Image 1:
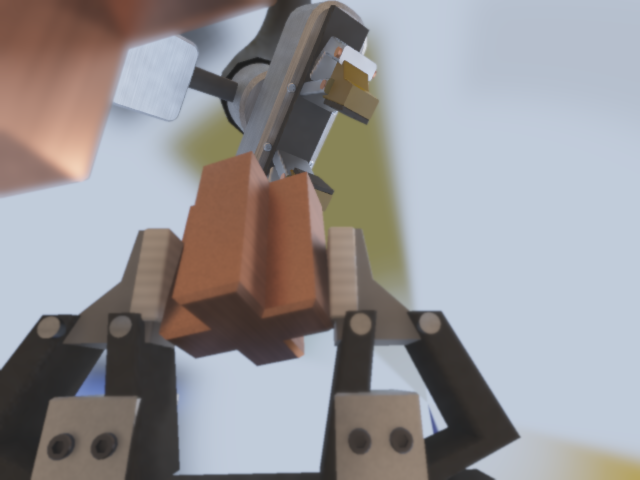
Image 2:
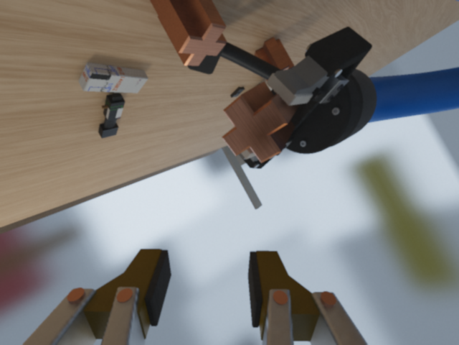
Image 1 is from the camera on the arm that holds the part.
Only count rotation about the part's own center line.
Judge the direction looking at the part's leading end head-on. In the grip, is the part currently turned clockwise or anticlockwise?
clockwise
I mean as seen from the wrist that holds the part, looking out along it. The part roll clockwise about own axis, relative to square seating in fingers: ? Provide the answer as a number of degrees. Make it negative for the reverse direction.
-18
